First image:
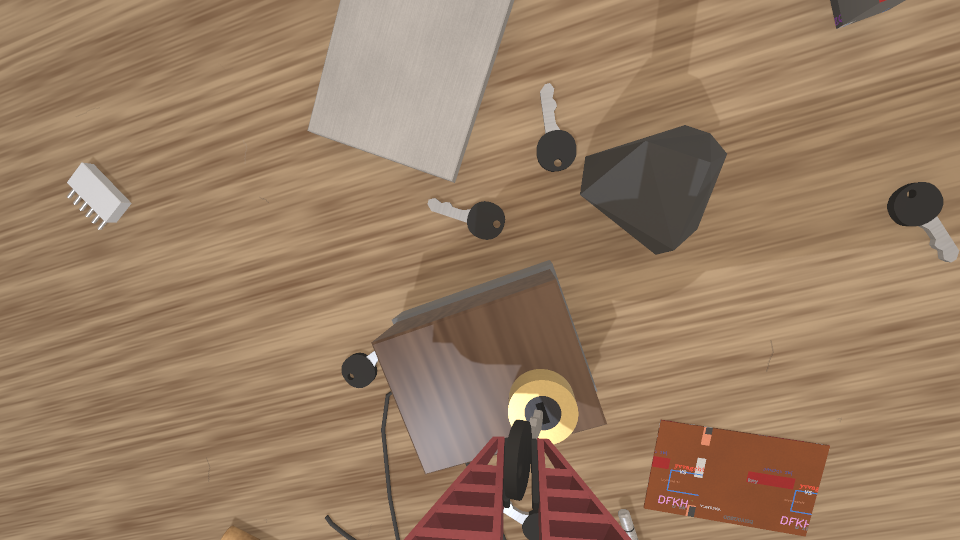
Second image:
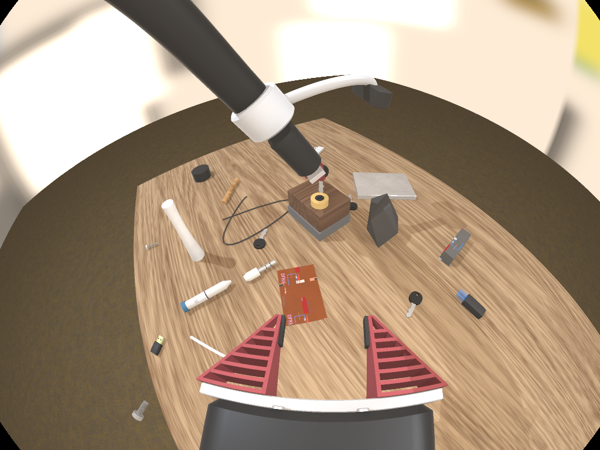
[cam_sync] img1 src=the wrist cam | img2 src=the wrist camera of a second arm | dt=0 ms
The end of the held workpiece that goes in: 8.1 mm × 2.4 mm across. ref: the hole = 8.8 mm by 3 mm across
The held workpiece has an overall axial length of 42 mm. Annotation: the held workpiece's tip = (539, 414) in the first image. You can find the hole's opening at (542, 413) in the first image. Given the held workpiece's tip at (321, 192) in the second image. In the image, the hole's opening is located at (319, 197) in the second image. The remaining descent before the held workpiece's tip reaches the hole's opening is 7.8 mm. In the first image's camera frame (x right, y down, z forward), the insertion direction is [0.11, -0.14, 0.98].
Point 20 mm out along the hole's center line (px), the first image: (546, 443)
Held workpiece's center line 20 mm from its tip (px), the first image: (528, 438)
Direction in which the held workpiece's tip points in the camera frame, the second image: [0.01, 0.85, 0.52]
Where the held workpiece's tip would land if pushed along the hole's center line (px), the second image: (321, 196)
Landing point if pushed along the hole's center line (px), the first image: (538, 404)
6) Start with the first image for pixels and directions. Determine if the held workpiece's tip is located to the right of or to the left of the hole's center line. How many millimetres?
1.3 mm left
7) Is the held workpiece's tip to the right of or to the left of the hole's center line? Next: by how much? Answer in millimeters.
1.3 mm left
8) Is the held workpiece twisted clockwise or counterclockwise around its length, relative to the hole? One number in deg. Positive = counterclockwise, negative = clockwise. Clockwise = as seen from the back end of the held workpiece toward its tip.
-19.4
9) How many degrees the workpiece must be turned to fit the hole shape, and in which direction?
19.4° counterclockwise
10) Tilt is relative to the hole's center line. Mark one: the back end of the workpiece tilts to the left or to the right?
left
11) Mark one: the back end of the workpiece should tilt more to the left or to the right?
right
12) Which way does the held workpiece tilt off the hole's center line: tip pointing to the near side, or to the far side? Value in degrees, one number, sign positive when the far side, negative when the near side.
8.1
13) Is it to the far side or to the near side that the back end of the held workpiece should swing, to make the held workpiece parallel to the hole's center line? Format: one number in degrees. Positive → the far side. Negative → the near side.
8.1
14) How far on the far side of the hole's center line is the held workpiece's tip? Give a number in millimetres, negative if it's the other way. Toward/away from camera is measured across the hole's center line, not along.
-3.6
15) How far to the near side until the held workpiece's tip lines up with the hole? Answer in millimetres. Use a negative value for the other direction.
-3.6
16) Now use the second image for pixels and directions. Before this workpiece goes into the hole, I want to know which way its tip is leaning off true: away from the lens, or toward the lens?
Toward the lens
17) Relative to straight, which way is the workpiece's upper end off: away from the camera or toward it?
Its upper end is off away from the camera.
